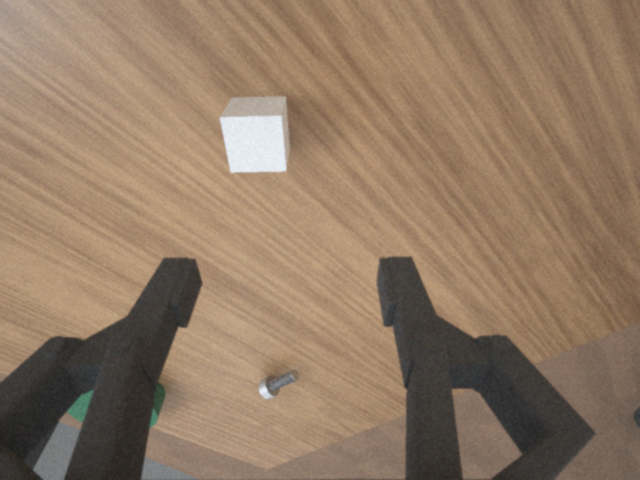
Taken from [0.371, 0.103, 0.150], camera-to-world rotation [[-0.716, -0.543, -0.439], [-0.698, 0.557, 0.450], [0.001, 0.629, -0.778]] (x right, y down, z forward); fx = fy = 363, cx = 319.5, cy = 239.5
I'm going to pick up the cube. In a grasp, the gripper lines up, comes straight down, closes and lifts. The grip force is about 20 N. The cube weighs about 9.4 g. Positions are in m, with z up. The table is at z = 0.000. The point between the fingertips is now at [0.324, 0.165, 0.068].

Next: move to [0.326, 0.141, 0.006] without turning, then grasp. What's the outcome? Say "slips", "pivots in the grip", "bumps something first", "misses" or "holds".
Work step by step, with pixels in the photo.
Open fingertips: [268, 131] and [402, 130]
Their height above the table: 0.006 m
Way in: a finger hits the cube at [260, 159].
Answer: bumps something first

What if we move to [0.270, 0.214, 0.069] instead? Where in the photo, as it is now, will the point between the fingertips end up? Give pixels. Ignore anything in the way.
[307, 392]

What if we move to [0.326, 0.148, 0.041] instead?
[323, 186]
